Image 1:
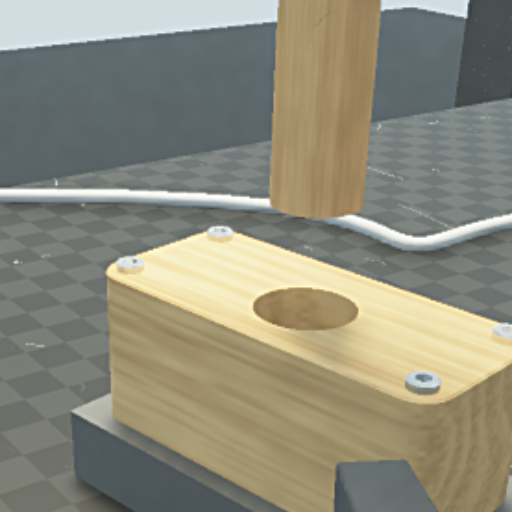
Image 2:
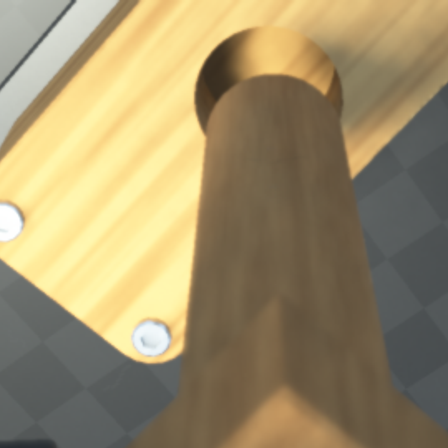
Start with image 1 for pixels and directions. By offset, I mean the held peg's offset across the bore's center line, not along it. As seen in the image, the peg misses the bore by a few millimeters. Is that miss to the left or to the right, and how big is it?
To the right, 0.7 mm
